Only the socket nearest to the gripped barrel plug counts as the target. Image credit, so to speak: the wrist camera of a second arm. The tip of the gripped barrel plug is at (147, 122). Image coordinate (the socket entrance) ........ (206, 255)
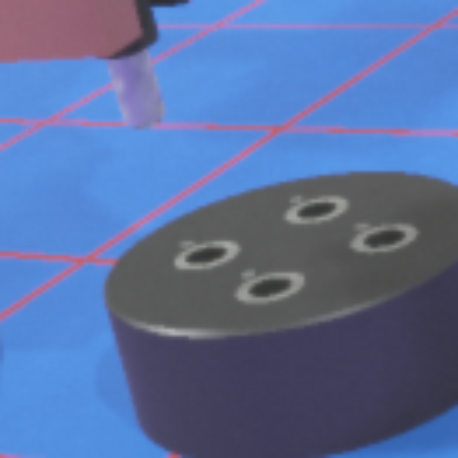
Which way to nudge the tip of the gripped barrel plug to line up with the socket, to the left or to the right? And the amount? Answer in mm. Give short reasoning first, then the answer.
Tip at (147, 122), socket at (206, 255)
Gap along the axis ≈ 21.0 mm
Pushed straight in, it lands at (184, 268)
Its miss has a component of 24.6 px to the left
Scale that way ≈ 7.55 px/mm
Offset = 24.6 / 7.55 = 3.3 mm
Answer: right, 3.3 mm
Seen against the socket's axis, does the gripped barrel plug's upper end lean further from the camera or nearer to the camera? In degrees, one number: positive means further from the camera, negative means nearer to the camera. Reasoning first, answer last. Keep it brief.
If it were straight, the gripped barrel plug would be seen about 73° from end-on
It's seen about 70° from end-on
Its upper end leans 73 - 70 = 3° nearer to the camera, so its tip points further from the camera
Answer: -3
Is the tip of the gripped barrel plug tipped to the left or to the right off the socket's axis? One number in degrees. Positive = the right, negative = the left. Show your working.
Tip at (147, 122)
10 mm back along its center line: (126, 51)
If it were straight, that would be at (128, 50)
The difference has a component of 2.6 px to the left
At about 7.99 px/mm, that's 2.6 / 7.99 = 0.3 mm
Its upper end leans asin(0.3 / 10) = 2° that way, so its tip points to the right
Answer: 2
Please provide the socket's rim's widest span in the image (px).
43 px
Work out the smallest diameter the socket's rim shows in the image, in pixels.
15 px
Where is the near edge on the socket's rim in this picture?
(208, 263)
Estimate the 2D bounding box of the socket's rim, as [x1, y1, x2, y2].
[185, 246, 227, 264]
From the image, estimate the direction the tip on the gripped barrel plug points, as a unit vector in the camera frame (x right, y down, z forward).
[0.17, 0.88, 0.44]
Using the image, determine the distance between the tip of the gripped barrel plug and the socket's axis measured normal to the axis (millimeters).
4.2 mm
